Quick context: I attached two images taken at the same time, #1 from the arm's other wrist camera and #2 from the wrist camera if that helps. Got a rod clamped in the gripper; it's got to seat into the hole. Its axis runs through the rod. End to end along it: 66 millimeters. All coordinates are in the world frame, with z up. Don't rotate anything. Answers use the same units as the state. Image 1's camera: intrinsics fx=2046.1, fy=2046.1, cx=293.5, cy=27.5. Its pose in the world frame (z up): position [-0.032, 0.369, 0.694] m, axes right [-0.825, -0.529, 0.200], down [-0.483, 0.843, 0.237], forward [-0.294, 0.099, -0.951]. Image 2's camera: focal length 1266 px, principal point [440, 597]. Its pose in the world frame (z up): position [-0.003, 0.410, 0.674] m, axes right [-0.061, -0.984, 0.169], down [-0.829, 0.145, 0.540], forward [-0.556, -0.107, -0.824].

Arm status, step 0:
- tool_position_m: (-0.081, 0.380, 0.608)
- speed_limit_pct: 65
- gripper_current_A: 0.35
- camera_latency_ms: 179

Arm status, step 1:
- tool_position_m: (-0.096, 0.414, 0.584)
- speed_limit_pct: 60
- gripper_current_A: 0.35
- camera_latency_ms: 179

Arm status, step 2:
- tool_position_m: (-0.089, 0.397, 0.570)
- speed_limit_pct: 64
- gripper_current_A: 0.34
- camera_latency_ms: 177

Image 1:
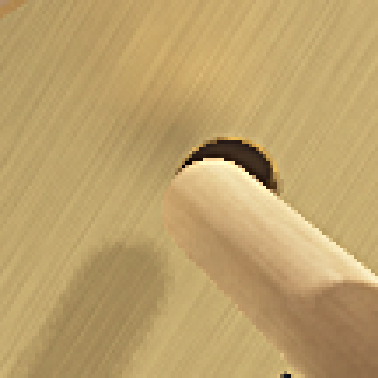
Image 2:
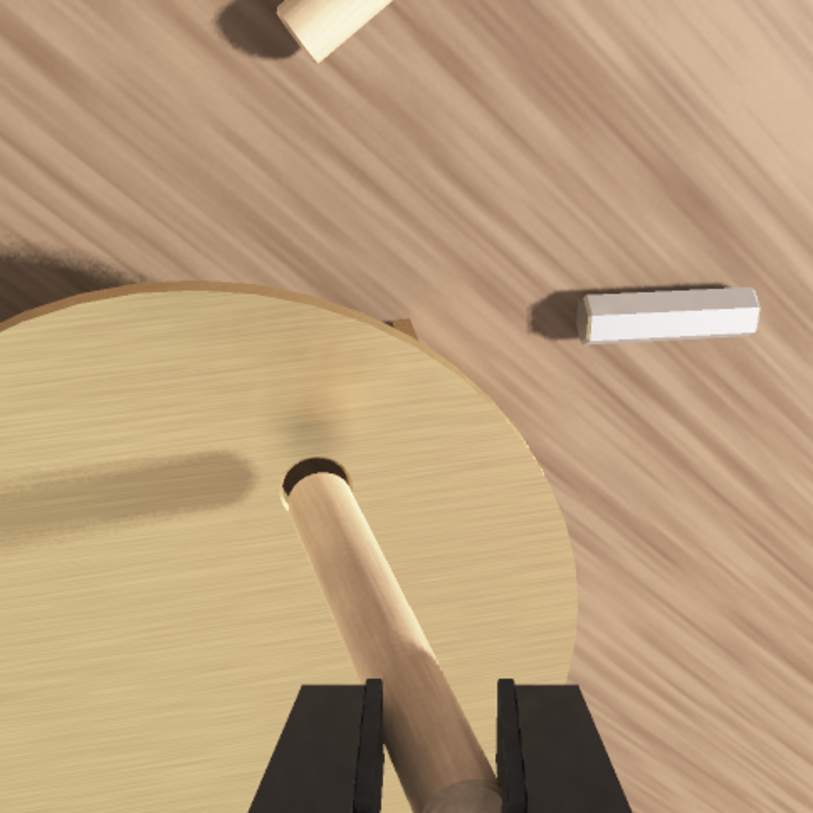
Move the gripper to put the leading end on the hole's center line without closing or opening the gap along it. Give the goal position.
(-0.093, 0.397, 0.570)
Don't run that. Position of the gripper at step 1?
(-0.096, 0.414, 0.584)
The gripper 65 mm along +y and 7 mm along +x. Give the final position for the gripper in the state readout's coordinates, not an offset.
(-0.082, 0.462, 0.570)
